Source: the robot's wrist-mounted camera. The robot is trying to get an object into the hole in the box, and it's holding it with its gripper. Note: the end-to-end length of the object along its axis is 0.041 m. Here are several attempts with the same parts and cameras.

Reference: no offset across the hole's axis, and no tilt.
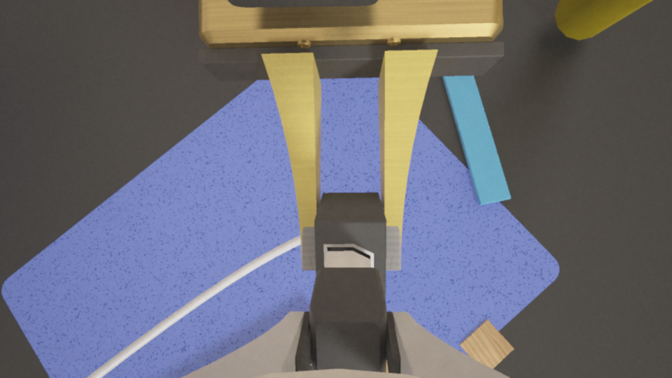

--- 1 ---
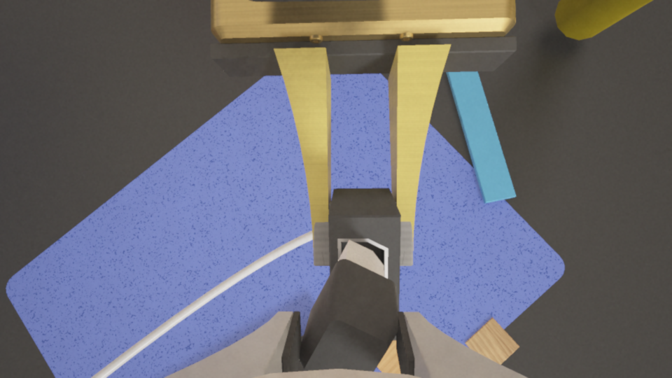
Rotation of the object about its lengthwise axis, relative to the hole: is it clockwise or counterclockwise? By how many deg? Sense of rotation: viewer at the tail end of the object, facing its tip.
27 degrees clockwise
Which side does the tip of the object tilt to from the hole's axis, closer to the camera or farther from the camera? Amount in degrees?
4 degrees closer
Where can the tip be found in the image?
(355, 272)
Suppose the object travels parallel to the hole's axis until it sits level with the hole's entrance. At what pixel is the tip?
(355, 268)
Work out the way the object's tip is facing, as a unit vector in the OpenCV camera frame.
[0.10, -0.29, 0.95]

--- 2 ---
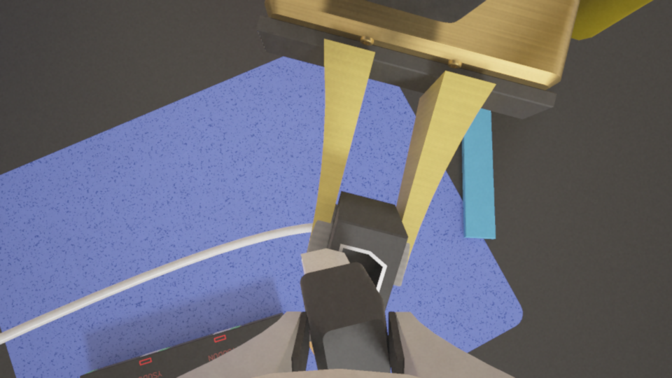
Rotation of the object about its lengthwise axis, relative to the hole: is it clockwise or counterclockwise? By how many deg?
23 degrees counterclockwise
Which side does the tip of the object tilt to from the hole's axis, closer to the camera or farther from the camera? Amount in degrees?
2 degrees closer
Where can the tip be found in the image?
(326, 275)
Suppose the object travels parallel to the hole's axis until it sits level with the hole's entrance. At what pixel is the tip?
(326, 273)
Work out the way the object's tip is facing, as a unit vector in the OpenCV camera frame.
[-0.20, -0.25, 0.95]

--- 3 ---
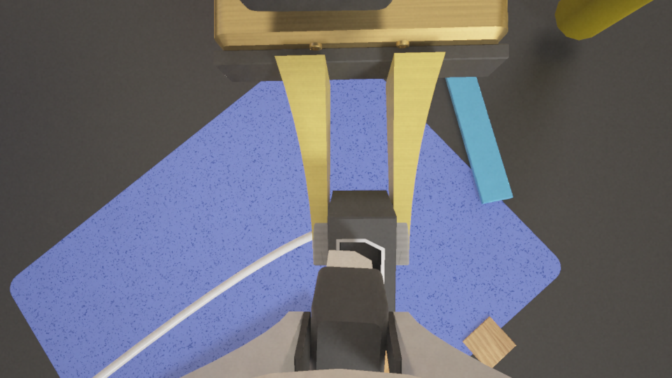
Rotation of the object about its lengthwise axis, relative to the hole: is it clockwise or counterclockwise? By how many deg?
3 degrees clockwise
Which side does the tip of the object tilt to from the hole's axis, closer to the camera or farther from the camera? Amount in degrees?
0 degrees
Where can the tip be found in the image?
(349, 278)
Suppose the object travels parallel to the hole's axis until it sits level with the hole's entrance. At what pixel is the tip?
(349, 268)
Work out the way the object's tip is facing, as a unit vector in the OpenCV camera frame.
[0.04, -0.22, 0.97]

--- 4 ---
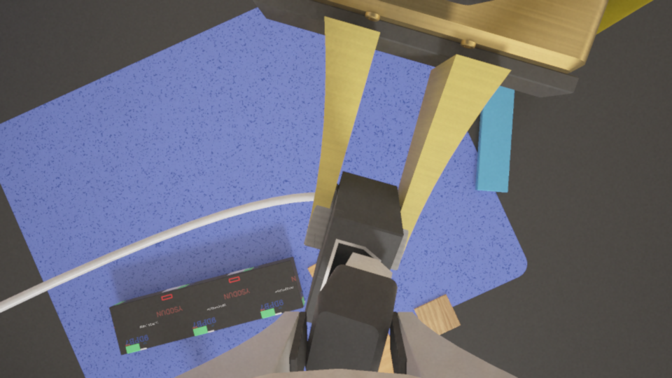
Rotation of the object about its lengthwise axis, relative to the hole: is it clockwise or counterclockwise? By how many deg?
5 degrees counterclockwise
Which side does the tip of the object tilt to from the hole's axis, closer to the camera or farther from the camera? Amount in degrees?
14 degrees farther
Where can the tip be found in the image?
(366, 285)
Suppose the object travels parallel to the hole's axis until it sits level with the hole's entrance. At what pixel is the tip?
(367, 275)
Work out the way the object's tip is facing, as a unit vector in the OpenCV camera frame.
[0.22, -0.15, 0.96]
